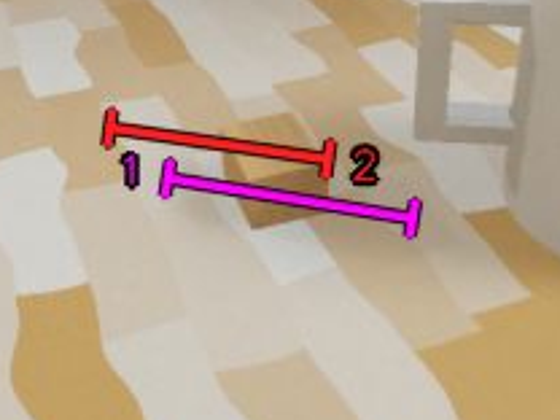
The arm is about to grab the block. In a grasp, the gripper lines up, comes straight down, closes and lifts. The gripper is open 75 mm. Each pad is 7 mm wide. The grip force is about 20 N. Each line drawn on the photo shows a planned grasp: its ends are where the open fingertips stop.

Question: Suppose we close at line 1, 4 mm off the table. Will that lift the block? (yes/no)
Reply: yes
